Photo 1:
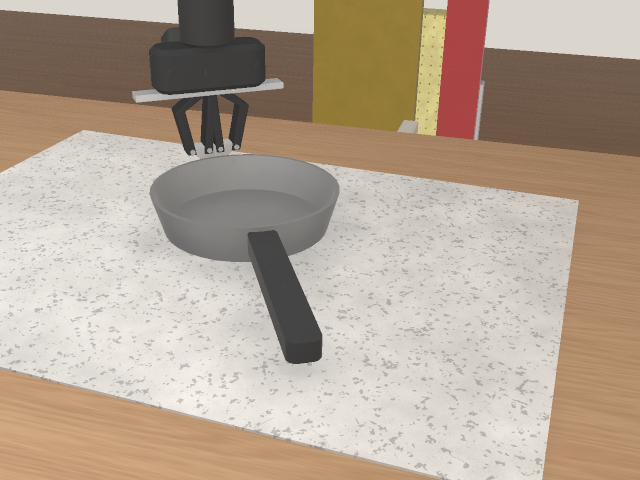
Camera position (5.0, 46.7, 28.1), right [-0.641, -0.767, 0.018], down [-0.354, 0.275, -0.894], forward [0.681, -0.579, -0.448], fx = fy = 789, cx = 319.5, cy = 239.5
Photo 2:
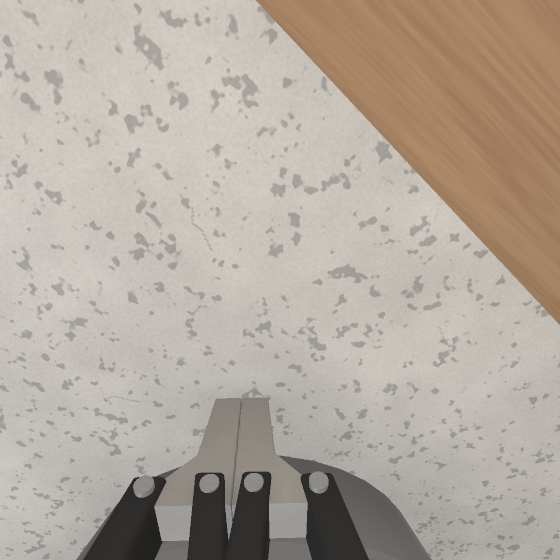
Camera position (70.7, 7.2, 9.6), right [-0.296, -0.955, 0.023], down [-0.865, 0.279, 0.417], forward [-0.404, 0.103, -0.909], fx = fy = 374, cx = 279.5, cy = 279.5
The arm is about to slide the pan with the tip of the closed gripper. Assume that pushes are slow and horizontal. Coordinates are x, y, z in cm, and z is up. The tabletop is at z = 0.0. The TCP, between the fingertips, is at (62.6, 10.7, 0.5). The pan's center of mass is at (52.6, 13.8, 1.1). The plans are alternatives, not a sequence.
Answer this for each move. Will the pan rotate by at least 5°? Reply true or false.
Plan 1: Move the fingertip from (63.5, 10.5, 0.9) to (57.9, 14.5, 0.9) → true
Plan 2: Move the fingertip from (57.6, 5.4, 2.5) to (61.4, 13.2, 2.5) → true
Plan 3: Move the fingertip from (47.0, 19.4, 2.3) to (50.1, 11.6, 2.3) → true
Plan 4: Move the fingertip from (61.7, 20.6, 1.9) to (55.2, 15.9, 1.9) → false
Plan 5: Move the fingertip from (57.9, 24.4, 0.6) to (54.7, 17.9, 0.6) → false
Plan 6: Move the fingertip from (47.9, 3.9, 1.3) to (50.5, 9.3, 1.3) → false
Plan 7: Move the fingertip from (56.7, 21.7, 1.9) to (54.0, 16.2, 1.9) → false
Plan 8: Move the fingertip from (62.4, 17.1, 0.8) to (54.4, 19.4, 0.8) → true
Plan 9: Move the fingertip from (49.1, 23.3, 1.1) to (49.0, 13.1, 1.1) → true
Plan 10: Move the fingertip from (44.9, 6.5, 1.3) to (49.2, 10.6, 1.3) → false
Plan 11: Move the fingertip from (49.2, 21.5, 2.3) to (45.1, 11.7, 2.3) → true
